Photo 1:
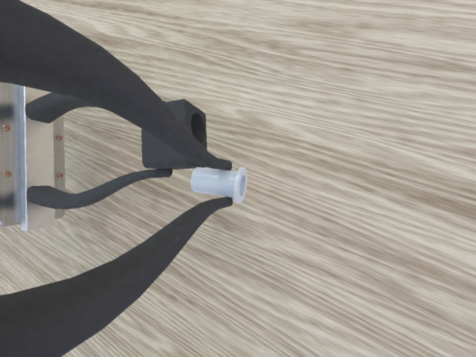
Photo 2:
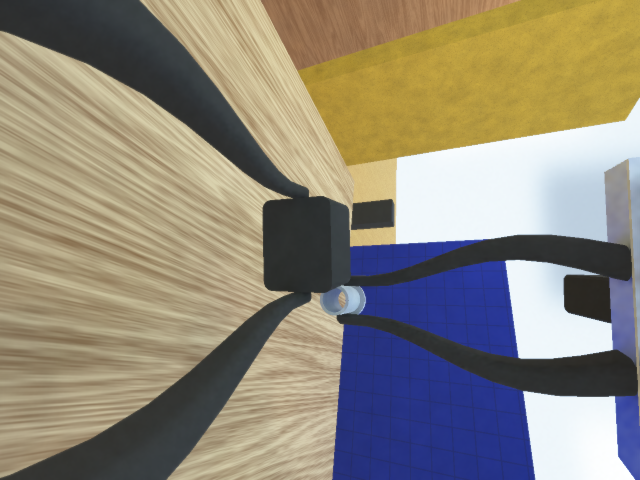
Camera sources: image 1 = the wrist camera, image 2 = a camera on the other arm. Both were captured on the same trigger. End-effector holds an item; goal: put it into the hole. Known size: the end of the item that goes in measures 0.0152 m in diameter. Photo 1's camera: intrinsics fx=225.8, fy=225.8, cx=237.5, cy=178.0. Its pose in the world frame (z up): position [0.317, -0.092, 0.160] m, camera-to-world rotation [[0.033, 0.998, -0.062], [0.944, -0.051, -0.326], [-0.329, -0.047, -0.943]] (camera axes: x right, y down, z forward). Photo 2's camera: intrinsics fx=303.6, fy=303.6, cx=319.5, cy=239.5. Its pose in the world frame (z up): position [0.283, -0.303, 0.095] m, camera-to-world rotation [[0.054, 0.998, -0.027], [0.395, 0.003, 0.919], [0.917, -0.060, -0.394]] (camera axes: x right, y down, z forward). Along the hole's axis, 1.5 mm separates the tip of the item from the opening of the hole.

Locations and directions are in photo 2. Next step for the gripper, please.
Swing the item's back end 8.9° up in the image and 3.2° towards the camera, pivoting on its tip. Move the item 34.3 mm up in the image. Then guide it straight in.
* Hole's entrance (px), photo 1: x=198, y=128
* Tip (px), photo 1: x=196, y=179
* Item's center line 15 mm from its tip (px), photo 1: x=220, y=182
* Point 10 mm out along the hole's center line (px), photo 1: x=212, y=126
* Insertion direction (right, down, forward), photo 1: [-0.96, 0.05, 0.29]
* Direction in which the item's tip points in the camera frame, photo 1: [-0.96, -0.12, 0.27]
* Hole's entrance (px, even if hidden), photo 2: x=316, y=233
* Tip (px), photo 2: x=334, y=299
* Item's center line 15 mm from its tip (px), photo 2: x=342, y=299
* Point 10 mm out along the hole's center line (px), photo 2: x=323, y=234
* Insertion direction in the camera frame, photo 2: [-0.36, -0.01, -0.93]
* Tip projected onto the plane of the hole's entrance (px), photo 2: x=333, y=300
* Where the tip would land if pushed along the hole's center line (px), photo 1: x=194, y=179
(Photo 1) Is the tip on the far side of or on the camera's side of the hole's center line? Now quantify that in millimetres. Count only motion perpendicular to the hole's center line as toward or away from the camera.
13.3 mm to the camera's side
